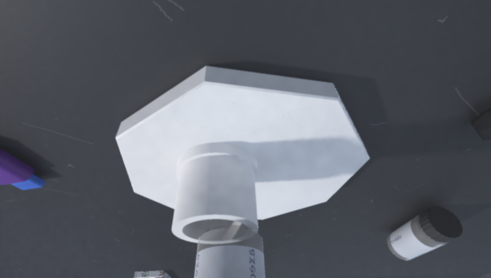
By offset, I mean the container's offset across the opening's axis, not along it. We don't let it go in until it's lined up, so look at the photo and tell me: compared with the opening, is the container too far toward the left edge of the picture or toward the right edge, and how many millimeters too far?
Toward the right edge, 6.6 mm
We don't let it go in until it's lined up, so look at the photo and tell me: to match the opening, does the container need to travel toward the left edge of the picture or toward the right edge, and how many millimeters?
Toward the left edge, 6.6 mm
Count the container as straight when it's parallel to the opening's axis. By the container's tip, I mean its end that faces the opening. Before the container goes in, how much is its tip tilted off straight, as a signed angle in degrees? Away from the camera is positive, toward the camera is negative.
+2°
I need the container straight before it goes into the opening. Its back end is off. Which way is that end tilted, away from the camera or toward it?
Toward the camera.
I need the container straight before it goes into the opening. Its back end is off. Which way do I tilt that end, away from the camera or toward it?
Away from the camera.
